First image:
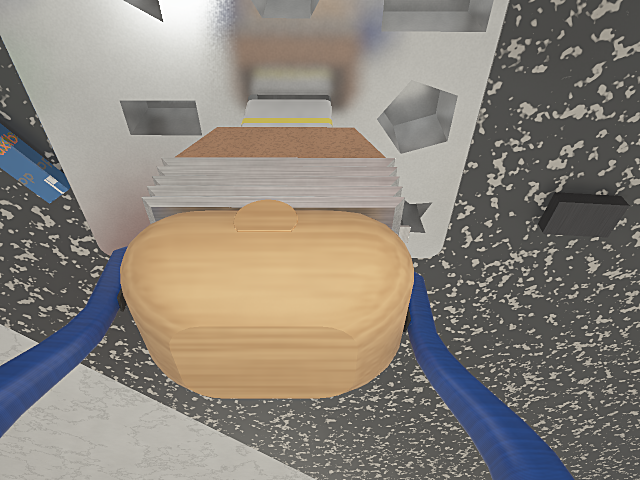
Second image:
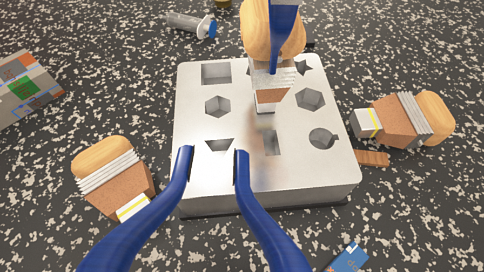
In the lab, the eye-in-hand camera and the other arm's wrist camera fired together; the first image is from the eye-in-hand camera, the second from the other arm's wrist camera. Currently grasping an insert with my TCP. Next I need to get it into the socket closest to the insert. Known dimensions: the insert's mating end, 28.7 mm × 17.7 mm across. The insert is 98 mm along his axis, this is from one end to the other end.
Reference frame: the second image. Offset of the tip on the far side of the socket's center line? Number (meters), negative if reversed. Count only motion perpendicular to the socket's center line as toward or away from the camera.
0.0001
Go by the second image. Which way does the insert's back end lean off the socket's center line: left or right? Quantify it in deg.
0°
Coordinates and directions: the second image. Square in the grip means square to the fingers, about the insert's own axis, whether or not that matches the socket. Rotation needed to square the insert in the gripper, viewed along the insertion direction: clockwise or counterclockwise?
Clockwise
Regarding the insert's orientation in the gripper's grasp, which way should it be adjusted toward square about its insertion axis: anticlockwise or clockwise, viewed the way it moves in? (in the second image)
Clockwise
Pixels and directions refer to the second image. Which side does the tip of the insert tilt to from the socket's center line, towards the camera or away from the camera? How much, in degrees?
0°
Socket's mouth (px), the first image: (290, 118)
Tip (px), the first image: (290, 121)
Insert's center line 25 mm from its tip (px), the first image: (286, 159)
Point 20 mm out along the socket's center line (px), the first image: (287, 147)
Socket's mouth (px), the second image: (264, 102)
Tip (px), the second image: (264, 101)
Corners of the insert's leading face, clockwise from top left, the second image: (254, 91), (270, 90), (274, 111), (257, 112)
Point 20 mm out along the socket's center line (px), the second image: (265, 89)
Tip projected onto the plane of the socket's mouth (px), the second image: (264, 102)
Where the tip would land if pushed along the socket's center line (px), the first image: (290, 118)
